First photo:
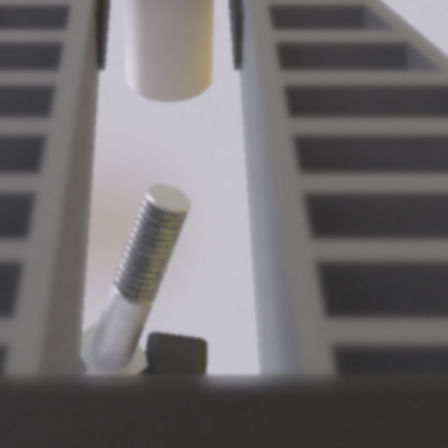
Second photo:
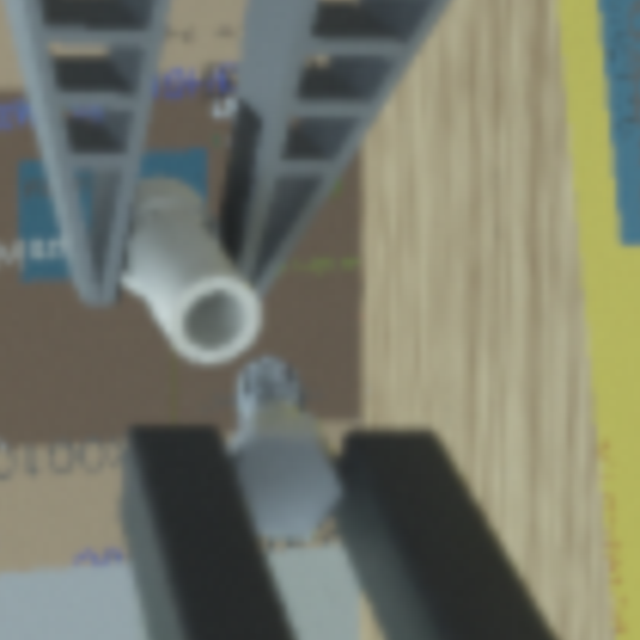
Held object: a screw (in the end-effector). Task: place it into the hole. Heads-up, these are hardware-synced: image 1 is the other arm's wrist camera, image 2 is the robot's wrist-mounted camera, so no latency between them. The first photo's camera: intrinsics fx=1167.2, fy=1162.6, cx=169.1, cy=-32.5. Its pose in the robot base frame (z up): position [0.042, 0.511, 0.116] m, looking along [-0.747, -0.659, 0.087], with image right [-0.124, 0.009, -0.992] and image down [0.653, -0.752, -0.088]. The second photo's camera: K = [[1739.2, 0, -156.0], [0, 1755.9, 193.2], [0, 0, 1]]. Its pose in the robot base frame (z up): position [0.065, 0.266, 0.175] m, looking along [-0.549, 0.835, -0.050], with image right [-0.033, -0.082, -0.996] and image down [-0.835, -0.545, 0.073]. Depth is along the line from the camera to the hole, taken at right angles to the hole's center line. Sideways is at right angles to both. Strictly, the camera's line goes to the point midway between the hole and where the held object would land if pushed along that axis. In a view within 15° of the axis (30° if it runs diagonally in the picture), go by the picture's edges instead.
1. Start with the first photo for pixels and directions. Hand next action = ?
Swing the screw's tail end 18° right and 11° to the far side, pivoting on its tip. Move the screw 2 mm to the far side. Then guide it straight in.
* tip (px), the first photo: (168, 196)
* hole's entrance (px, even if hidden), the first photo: (169, 76)
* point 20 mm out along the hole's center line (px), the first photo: (169, 204)
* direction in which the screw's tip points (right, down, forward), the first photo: [0.31, -0.89, -0.32]
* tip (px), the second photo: (269, 385)
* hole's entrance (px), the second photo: (214, 320)
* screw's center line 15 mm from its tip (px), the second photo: (275, 433)
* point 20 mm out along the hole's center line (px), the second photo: (276, 414)
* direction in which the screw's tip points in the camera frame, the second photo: [0.19, -0.18, 0.96]
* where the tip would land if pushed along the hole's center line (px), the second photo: (216, 306)
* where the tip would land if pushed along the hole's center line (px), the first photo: (168, 84)
